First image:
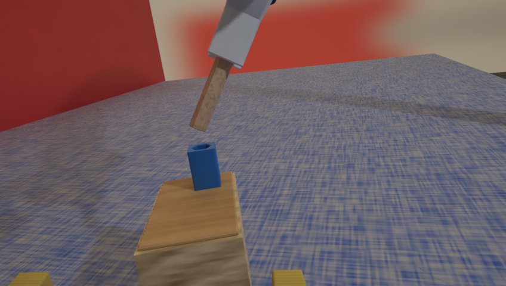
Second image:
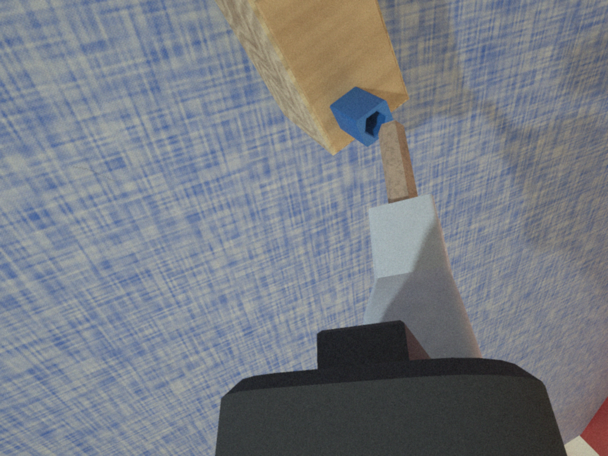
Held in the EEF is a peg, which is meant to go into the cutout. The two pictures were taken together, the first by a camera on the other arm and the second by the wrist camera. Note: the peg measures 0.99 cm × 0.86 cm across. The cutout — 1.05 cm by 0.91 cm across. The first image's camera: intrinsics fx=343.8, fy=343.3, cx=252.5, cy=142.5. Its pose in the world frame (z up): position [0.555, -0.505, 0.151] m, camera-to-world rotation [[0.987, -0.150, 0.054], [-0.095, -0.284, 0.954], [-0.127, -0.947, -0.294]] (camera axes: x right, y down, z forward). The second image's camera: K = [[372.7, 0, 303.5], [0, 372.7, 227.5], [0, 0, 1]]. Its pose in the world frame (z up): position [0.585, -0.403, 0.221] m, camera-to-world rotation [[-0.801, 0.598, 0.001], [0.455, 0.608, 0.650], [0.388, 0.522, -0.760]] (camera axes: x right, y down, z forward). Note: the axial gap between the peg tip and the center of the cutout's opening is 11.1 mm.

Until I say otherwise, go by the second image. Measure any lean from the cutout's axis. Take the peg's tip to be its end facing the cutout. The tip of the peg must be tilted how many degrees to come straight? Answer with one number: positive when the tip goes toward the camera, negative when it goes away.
+7°

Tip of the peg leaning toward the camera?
No

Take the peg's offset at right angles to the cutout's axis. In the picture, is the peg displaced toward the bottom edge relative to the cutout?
No

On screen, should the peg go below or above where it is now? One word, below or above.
below

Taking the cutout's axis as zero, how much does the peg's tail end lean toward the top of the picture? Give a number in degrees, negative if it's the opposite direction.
-32

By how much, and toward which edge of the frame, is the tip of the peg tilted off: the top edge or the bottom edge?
32° toward the top edge

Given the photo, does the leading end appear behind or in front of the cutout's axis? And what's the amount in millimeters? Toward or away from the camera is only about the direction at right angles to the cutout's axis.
In front, 1.3 mm
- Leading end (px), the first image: (197, 128)
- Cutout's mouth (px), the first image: (201, 146)
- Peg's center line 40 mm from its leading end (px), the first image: (224, 61)
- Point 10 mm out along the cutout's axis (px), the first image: (198, 130)
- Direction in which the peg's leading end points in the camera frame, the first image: [-0.38, 0.92, 0.05]
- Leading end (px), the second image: (390, 129)
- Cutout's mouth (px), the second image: (376, 124)
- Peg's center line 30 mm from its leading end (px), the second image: (401, 192)
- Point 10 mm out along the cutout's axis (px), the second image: (389, 132)
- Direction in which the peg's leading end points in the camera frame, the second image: [0.00, -0.85, 0.53]
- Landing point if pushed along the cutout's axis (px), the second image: (375, 120)
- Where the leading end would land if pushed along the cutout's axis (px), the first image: (200, 147)

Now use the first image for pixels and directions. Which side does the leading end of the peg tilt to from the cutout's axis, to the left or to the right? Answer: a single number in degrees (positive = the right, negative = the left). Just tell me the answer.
-32

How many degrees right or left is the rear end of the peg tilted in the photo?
32° right.
